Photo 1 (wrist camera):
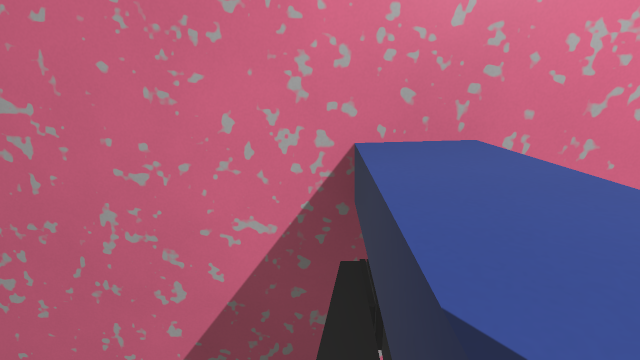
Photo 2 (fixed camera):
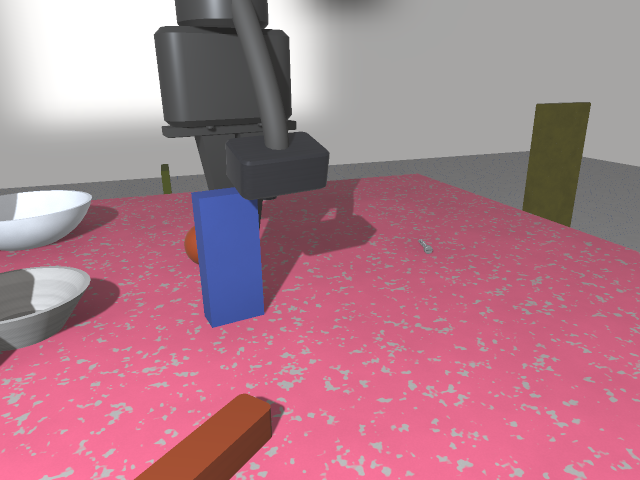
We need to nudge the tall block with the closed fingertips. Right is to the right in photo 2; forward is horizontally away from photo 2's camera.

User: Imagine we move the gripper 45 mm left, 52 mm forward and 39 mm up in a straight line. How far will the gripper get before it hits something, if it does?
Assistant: All the way
